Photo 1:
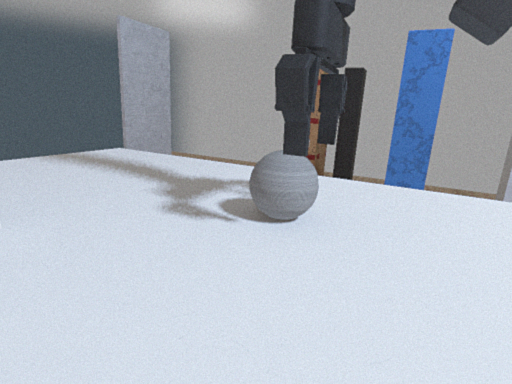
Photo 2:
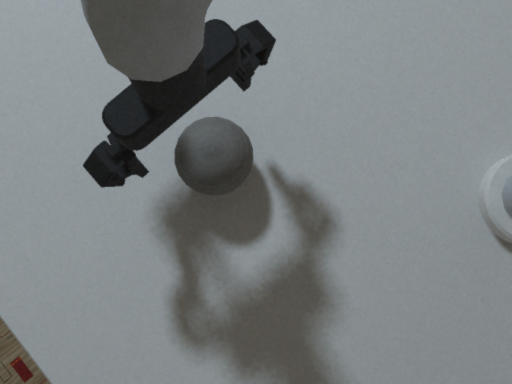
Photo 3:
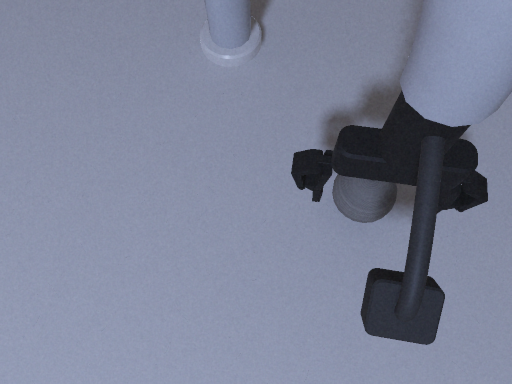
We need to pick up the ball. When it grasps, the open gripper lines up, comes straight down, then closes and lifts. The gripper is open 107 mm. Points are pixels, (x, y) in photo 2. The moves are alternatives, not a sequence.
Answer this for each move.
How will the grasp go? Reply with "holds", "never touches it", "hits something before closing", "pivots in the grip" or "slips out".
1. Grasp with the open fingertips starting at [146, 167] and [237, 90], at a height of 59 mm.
slips out
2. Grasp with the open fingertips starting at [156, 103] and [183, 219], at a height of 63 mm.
never touches it
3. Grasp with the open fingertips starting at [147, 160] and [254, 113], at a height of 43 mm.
holds
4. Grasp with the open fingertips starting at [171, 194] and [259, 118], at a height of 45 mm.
holds
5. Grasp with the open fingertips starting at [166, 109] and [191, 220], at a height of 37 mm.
slips out
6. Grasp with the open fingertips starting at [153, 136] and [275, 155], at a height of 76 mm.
never touches it
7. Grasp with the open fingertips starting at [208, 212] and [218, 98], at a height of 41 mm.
holds
